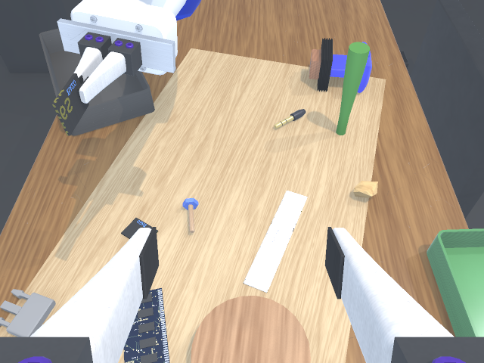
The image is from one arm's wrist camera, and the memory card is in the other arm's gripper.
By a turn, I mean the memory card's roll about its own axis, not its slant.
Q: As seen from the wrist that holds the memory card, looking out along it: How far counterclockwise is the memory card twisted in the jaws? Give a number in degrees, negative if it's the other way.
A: -8
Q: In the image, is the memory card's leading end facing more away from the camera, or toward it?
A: Toward
